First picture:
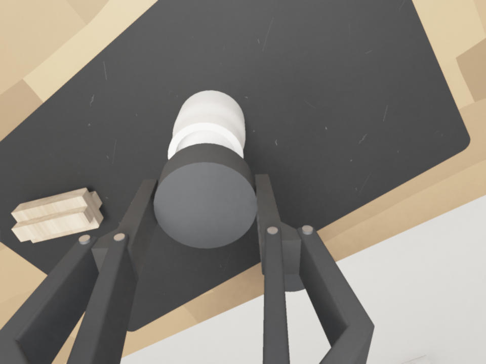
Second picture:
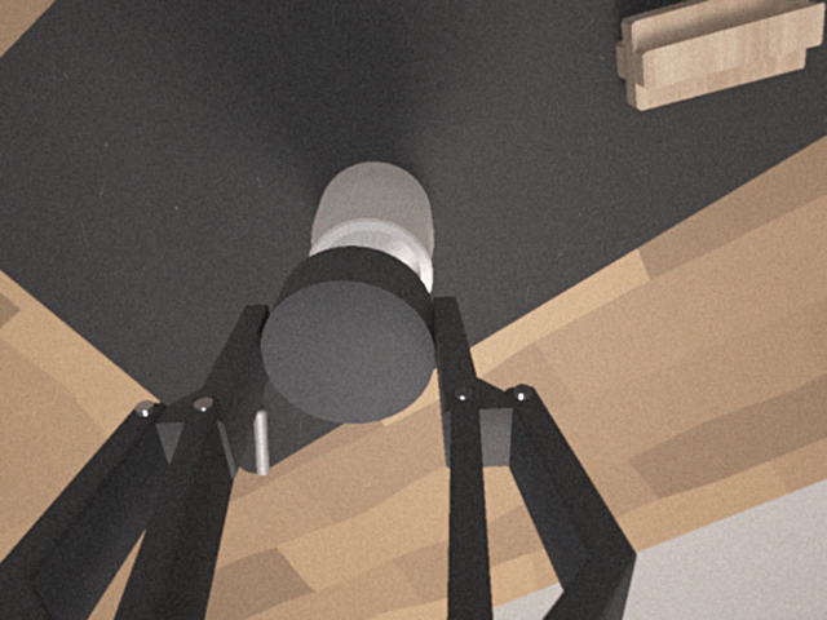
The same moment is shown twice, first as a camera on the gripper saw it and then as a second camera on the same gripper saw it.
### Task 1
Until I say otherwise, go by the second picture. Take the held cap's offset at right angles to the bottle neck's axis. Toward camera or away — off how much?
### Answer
1.2 mm toward the camera.
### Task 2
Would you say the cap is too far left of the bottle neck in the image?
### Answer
Yes
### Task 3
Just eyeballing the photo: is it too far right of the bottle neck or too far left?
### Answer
It's too far left.
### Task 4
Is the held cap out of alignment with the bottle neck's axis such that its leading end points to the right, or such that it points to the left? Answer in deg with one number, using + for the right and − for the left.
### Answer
2
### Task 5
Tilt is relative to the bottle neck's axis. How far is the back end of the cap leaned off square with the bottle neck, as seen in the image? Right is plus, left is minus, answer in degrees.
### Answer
-2°
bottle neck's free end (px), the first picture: (205, 158)
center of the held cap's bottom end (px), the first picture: (207, 185)
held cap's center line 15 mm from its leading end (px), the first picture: (206, 198)
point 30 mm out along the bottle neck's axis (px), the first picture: (202, 180)
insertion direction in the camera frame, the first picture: [-0.02, -0.50, 0.87]
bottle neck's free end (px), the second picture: (369, 278)
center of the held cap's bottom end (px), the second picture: (356, 316)
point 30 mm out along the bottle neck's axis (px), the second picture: (365, 316)
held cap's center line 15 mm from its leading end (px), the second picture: (351, 339)
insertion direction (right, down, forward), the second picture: [-0.02, -0.50, 0.87]
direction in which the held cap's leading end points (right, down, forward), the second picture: [0.02, -0.51, 0.86]
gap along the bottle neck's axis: 32.8 mm
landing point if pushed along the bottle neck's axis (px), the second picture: (361, 275)
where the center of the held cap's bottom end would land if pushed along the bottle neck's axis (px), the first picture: (210, 161)
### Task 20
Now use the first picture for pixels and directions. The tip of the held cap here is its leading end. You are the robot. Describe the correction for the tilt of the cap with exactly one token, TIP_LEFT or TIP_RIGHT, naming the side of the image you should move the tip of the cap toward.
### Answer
TIP_RIGHT
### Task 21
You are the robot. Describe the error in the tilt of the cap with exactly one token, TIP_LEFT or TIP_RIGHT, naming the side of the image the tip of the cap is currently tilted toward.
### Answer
TIP_LEFT
